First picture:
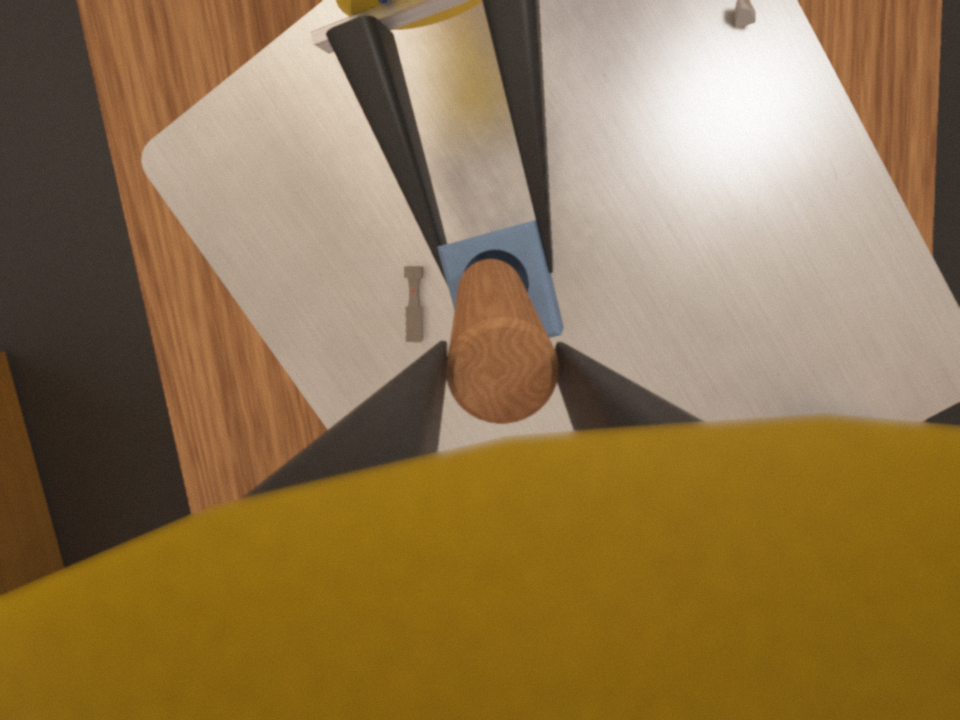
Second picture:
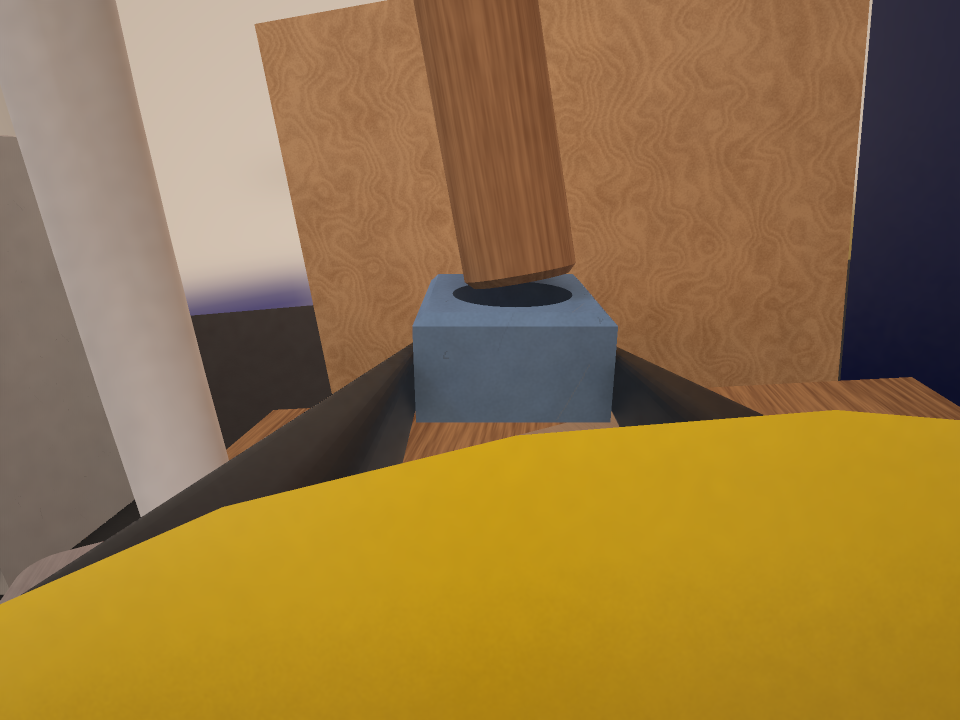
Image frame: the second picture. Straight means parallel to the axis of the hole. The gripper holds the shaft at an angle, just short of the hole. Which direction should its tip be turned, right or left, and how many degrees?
Left, 11 degrees
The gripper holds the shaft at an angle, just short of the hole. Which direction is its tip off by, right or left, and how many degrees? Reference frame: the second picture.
Right, 11 degrees
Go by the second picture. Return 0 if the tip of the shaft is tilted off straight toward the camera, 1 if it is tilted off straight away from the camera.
0
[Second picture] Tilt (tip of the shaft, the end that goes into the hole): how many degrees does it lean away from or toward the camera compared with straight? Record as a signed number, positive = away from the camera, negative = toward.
-7°
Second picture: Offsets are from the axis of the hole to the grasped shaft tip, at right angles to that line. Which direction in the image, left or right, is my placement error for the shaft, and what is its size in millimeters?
Right, 2.1 mm
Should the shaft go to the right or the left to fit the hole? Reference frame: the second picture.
It should go to the left.
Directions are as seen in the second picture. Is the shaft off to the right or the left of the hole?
It's off to the right.
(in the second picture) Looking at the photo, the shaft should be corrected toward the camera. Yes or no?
Yes
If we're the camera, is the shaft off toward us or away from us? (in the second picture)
away from us
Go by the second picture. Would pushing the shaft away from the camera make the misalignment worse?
Yes
